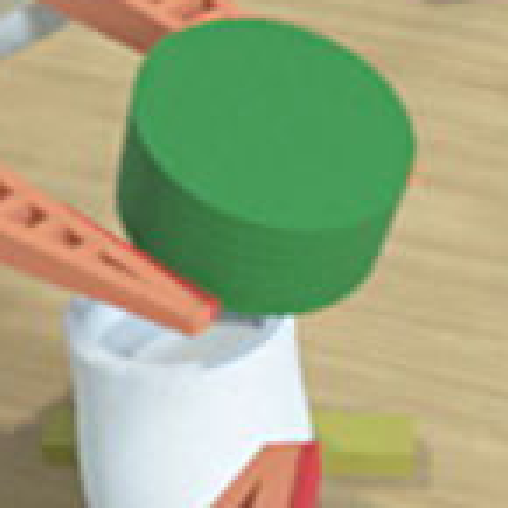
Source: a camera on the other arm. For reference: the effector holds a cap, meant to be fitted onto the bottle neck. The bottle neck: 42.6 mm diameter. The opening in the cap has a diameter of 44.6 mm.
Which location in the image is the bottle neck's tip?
[178, 306]

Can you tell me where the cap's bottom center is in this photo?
[251, 211]

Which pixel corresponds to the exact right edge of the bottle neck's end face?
[287, 297]

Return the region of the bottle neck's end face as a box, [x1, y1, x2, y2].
[67, 244, 287, 375]

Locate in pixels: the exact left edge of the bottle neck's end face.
[67, 316]

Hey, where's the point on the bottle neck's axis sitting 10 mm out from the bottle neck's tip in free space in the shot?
[172, 262]

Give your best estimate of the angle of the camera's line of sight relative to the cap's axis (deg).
43°

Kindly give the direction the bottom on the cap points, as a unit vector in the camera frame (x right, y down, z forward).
[-0.30, 0.53, 0.80]

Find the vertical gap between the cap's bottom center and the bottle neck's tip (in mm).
19 mm

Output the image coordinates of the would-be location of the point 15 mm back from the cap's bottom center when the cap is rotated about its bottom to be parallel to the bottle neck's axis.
[245, 138]

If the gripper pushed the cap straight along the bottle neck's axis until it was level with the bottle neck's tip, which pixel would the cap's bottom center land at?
[258, 294]

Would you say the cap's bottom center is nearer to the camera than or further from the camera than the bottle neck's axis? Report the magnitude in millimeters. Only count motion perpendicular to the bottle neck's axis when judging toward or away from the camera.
further, 2 mm

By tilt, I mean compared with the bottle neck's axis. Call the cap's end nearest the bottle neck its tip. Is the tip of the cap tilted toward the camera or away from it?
away

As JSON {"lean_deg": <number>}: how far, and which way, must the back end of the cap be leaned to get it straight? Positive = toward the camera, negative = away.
{"lean_deg": -16}

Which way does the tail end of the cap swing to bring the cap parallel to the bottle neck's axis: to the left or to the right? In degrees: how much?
left, 14°

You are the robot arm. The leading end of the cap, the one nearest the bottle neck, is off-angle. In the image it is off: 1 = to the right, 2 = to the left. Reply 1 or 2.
2
